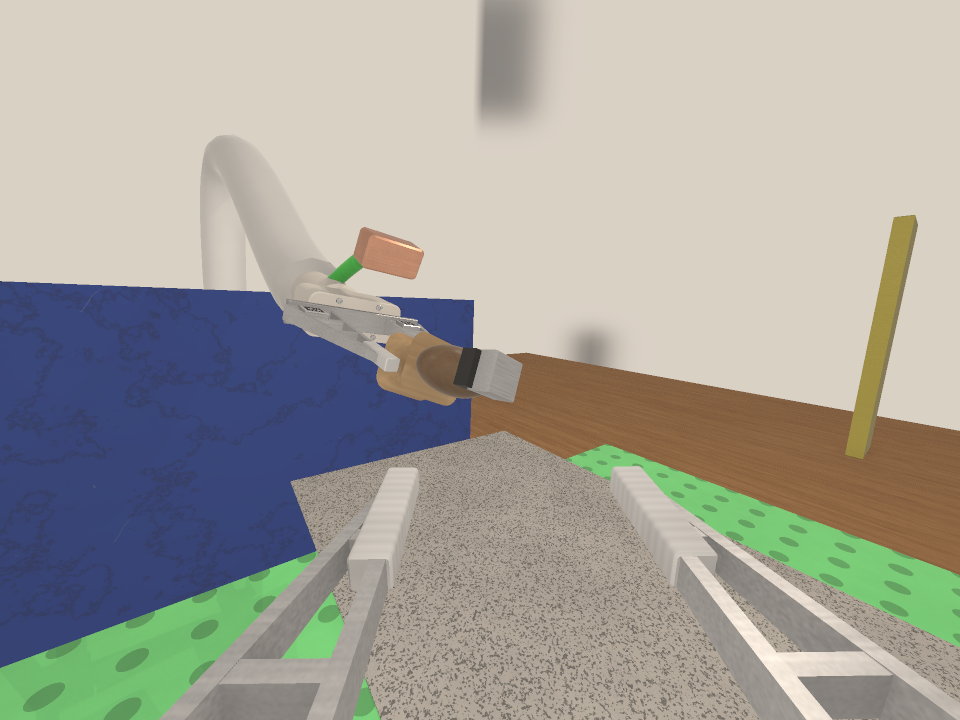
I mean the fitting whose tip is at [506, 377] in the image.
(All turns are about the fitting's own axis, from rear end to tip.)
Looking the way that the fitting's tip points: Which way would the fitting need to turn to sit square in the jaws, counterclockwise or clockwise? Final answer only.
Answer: clockwise
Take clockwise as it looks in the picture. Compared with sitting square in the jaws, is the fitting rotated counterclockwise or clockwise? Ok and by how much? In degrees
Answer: clockwise, 15.6°
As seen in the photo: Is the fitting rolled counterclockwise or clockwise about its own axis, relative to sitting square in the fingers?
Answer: clockwise
